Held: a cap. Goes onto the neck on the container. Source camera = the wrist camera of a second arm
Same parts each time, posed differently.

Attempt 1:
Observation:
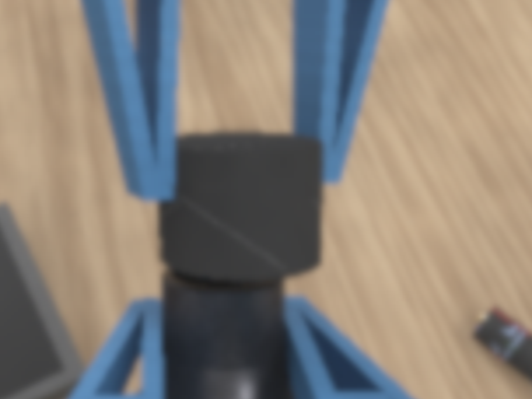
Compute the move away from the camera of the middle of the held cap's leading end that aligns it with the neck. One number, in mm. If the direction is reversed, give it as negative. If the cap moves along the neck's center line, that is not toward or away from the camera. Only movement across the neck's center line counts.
4.0
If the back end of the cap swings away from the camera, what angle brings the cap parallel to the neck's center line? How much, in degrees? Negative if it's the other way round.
1
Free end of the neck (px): [222, 272]
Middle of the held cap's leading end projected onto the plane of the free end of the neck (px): [239, 280]

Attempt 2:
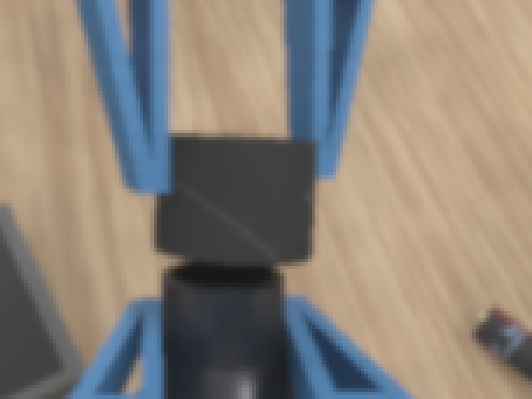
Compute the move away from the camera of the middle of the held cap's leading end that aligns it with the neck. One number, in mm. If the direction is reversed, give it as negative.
1.3
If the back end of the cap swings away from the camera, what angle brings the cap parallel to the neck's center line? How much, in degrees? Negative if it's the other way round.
-4
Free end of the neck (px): [222, 272]
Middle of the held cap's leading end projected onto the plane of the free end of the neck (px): [232, 275]

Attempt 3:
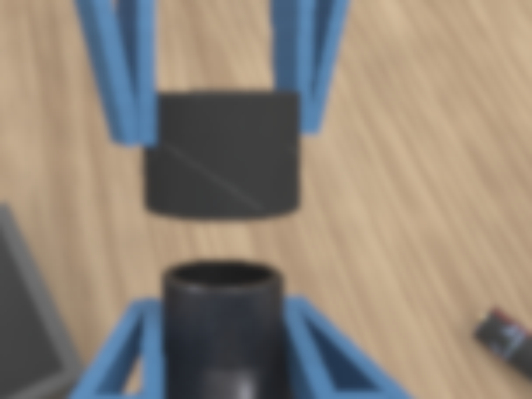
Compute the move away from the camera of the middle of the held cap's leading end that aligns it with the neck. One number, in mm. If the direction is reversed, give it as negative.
0.0
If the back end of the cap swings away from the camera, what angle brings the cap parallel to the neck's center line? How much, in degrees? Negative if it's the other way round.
0
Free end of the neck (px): [222, 272]
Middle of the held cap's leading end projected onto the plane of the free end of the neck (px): [222, 272]

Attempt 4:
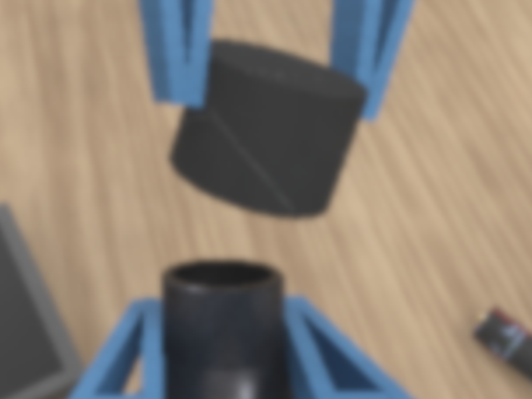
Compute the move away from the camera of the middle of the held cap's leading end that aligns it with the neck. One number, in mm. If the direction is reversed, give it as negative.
6.0
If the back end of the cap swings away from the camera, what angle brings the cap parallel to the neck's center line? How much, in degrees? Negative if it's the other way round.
12
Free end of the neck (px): [222, 272]
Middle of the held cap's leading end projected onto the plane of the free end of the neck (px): [249, 284]

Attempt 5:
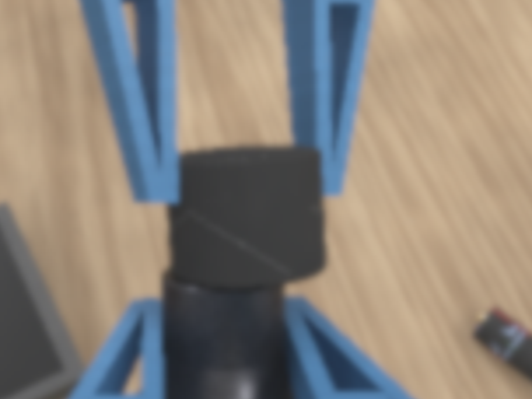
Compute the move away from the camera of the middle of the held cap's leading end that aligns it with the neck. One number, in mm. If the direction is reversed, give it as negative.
-0.8
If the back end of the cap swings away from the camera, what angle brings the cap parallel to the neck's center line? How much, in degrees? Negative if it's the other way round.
0
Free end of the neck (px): [222, 272]
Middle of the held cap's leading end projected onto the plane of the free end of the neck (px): [248, 271]

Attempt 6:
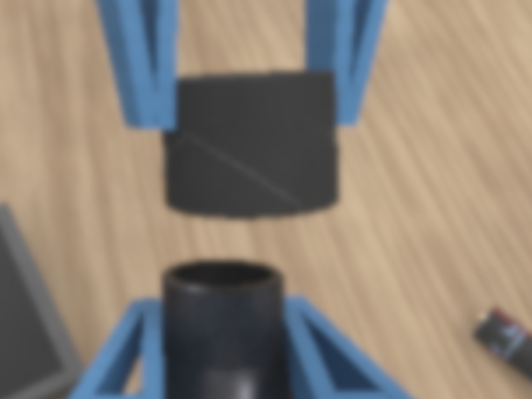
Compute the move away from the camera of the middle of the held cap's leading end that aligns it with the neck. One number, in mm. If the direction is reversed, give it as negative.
10.5
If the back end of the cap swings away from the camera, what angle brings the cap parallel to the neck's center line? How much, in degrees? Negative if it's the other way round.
1
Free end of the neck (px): [222, 272]
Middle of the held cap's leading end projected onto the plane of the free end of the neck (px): [252, 294]

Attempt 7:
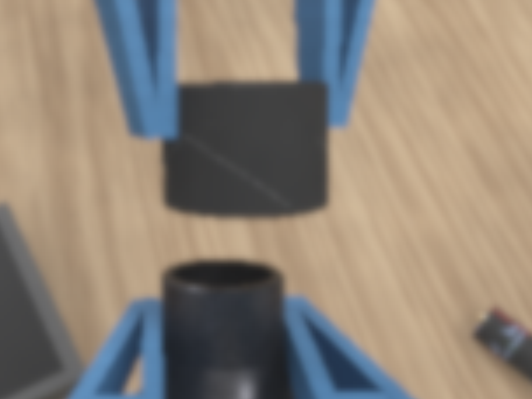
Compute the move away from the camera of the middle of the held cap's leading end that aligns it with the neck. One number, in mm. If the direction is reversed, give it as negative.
4.9
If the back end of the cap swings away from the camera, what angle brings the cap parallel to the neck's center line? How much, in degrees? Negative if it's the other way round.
0
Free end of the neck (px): [222, 272]
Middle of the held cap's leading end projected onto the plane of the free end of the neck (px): [245, 282]

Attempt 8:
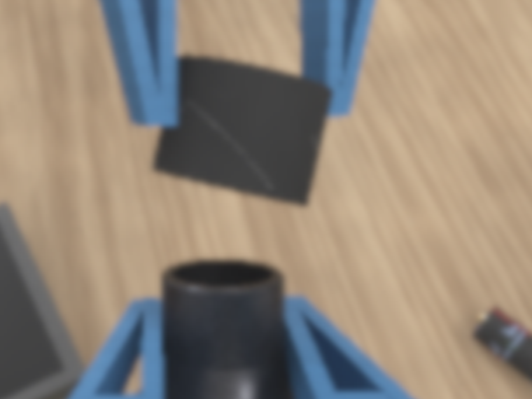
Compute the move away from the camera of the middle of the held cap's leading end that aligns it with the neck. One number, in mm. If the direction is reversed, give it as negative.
1.8
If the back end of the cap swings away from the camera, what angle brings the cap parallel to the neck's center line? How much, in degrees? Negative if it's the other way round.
-8
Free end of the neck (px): [222, 272]
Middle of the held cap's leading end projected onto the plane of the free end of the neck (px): [229, 276]
